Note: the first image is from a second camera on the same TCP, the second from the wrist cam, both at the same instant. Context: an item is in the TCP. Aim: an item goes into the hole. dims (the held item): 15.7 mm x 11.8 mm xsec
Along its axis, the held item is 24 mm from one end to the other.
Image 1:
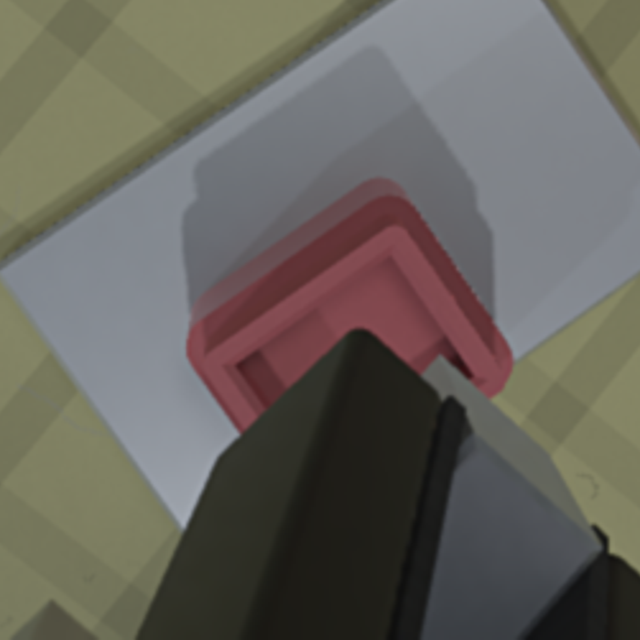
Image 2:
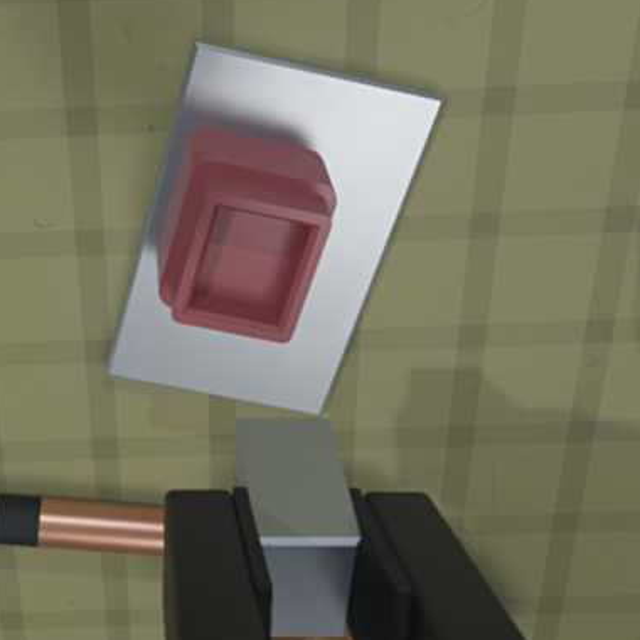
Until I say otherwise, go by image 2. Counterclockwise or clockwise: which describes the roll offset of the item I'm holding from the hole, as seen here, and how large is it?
Counterclockwise, 13°.
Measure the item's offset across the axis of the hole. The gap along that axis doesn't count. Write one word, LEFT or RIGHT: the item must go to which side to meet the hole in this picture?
RIGHT
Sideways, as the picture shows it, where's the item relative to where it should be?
Too far left
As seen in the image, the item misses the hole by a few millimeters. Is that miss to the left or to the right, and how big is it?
To the left, 1 mm
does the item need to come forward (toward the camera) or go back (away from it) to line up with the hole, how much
forward, 4 mm
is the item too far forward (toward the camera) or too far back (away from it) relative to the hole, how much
too far back, 4 mm
